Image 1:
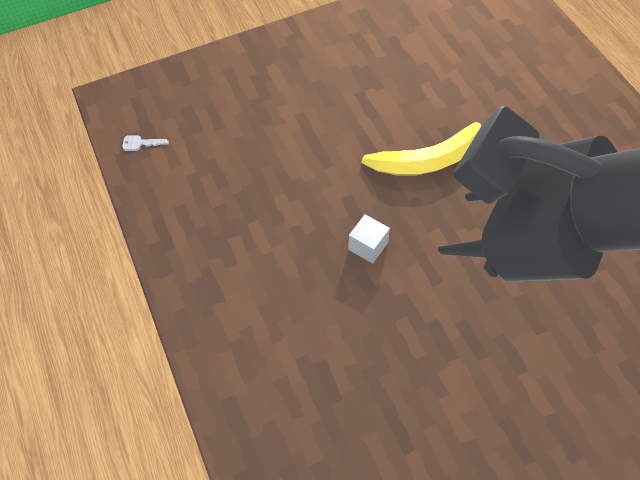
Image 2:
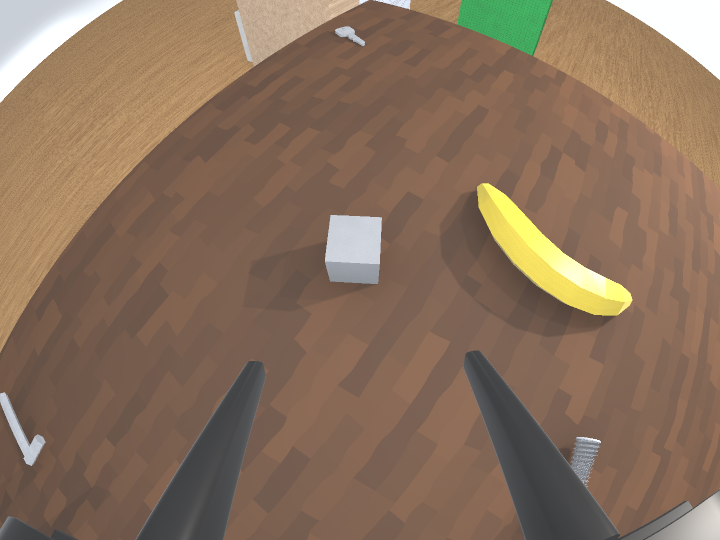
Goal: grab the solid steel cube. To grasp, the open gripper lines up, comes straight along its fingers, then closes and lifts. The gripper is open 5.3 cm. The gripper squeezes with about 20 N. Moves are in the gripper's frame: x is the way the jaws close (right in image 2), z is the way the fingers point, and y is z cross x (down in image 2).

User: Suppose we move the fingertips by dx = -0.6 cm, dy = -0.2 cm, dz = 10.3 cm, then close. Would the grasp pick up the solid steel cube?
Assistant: Yes
